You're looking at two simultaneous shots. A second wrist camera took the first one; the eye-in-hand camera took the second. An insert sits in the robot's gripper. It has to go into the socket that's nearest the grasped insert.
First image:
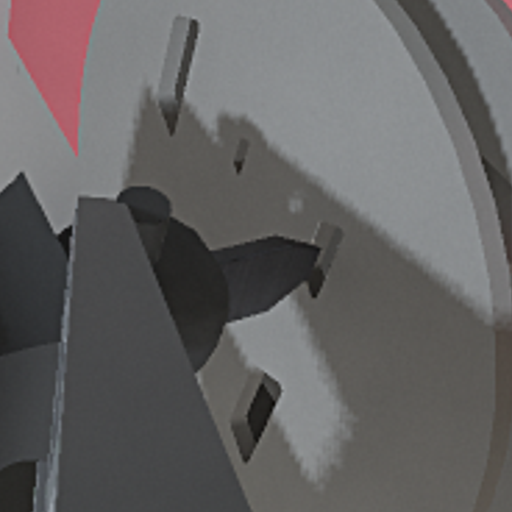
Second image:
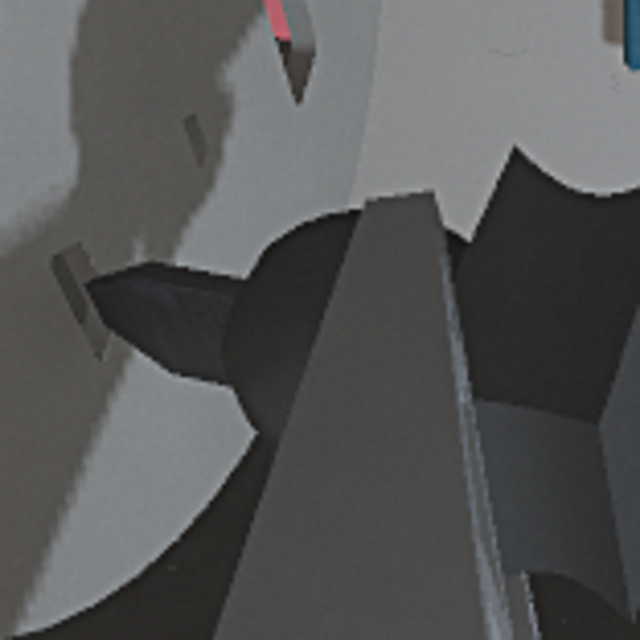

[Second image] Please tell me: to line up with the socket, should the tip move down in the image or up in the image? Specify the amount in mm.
0.0 mm

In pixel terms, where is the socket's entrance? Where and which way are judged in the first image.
[319, 256]

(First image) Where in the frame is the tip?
[312, 259]

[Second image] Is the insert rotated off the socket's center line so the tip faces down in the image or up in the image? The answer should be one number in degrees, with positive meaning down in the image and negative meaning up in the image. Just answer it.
0

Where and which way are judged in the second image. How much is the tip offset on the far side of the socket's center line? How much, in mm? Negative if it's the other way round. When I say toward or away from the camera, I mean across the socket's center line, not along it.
0.0

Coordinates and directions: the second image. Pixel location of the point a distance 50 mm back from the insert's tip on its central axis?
[555, 385]

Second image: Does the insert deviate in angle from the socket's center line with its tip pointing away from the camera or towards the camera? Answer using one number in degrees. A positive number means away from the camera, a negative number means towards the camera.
0

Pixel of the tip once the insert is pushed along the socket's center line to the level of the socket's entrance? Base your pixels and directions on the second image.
[88, 296]

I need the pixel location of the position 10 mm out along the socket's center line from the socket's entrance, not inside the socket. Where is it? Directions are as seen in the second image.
[166, 313]

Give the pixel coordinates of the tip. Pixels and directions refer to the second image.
[99, 299]

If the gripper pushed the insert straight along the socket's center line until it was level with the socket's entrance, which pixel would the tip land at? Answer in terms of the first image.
[319, 256]

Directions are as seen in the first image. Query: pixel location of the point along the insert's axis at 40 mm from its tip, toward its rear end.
[74, 319]

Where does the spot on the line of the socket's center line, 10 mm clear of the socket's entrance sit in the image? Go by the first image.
[266, 271]

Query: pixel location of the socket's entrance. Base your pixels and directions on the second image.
[88, 296]
